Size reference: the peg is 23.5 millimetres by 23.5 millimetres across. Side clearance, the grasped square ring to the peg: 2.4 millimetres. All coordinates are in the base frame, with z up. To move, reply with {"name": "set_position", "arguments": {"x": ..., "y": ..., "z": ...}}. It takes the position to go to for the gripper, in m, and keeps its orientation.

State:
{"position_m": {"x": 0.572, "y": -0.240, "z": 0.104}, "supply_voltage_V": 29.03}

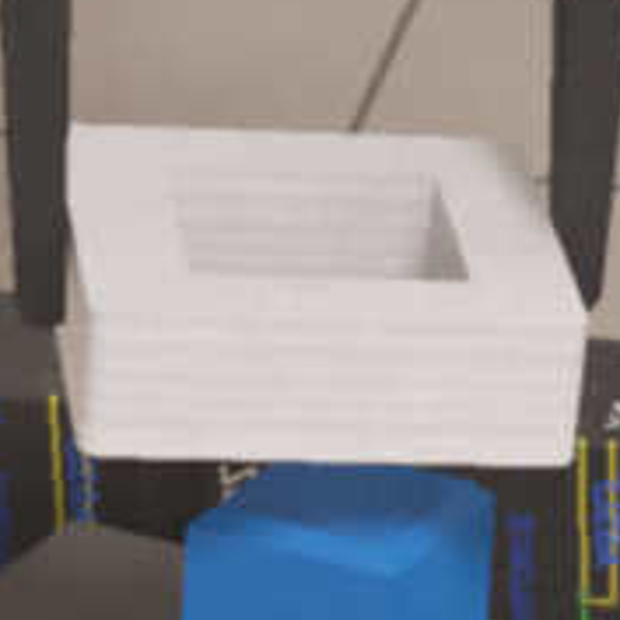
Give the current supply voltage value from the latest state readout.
29.03 V
